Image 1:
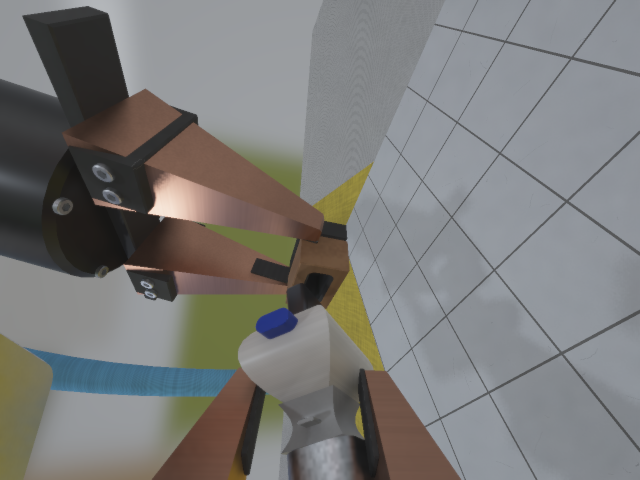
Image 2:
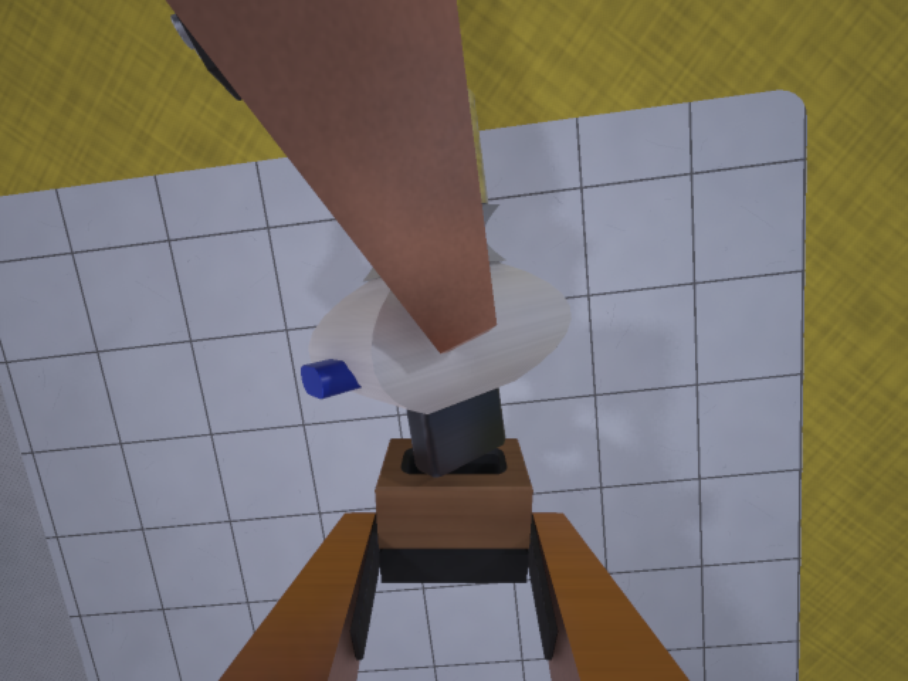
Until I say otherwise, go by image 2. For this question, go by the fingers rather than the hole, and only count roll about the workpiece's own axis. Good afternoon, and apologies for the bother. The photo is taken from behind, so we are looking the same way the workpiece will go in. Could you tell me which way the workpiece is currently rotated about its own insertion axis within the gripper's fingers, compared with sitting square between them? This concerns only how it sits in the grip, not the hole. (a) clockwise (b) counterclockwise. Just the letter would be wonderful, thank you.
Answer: b
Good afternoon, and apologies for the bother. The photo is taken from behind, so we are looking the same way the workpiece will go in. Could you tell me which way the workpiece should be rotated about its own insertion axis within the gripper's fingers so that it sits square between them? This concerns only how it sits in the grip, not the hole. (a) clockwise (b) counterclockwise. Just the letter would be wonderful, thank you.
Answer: a
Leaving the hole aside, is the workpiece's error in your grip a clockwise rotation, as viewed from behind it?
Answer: No
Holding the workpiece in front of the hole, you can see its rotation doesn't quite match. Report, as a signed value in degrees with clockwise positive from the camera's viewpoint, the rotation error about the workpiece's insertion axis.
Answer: -38.8 degrees
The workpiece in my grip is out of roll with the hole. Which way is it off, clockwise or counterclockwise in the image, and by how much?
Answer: Counterclockwise, by 38.8°.
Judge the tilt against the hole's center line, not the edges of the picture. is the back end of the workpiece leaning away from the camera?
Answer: yes
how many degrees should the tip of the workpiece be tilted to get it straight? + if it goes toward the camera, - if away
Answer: -8.8°
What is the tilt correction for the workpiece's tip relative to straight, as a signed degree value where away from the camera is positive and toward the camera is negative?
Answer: +8.8°
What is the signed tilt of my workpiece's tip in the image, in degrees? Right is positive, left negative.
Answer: 8.6°
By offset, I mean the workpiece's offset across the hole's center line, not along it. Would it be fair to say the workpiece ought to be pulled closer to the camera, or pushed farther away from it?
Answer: pushed
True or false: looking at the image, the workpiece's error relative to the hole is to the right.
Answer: True
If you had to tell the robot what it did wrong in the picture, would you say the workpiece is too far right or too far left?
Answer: I'd say it's too far right.
